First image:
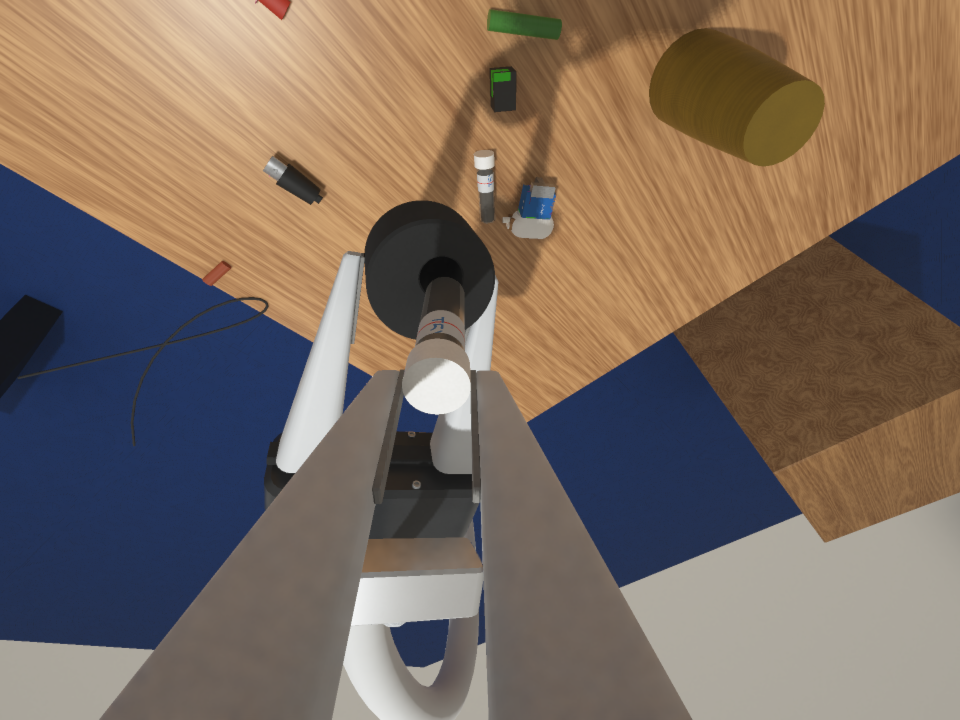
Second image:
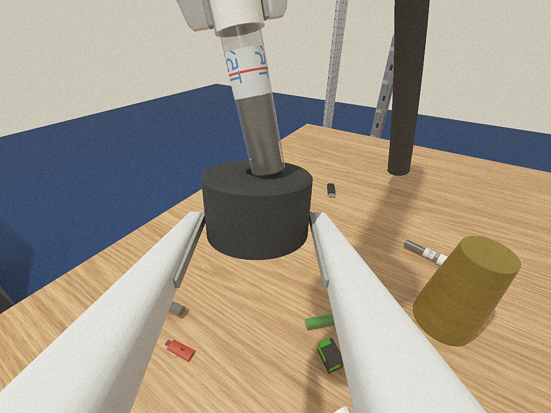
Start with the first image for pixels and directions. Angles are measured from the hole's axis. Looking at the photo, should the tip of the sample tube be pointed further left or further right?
It should be pointed further left.
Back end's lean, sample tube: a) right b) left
b
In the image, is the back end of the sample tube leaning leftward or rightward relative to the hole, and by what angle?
Leftward, 11°
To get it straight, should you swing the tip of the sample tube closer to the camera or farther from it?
closer
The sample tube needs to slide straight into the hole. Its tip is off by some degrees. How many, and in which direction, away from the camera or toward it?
6 degrees, away from the camera.
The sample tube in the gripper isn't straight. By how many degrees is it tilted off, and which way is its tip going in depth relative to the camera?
6°, tip away from the camera
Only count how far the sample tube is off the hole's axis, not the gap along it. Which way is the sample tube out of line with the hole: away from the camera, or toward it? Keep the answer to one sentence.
It is out of line away from the camera.
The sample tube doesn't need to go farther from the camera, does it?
No, it doesn't.
